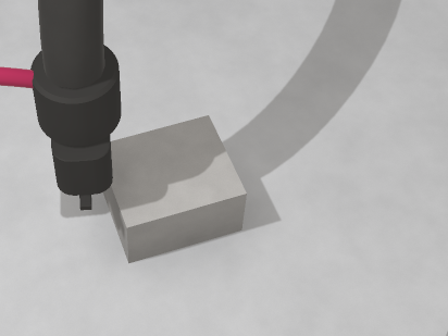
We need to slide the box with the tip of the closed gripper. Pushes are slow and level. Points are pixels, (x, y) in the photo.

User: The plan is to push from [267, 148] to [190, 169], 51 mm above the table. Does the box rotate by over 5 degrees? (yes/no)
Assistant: no
